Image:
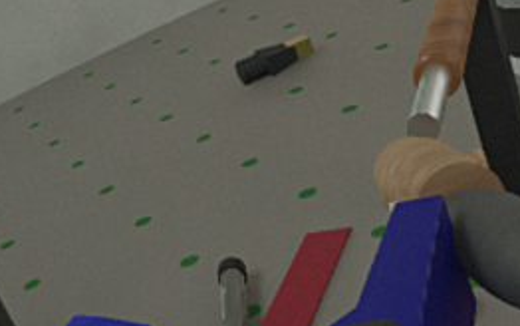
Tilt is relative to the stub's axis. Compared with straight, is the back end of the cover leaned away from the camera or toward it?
Toward the camera
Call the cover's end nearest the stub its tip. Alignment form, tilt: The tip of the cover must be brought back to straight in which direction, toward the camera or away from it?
The tip must be brought back 21° toward the camera.
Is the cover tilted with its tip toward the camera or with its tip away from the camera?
It's tilted 21° with its tip away from the camera.
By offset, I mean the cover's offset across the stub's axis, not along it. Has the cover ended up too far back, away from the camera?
Yes
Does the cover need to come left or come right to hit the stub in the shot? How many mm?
Right, 1.1 mm
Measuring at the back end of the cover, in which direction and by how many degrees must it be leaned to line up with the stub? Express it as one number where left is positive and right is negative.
+21°
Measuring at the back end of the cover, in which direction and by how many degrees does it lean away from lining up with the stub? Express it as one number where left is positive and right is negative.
-21°
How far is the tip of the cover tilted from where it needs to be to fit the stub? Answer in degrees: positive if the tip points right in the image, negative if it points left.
-21°
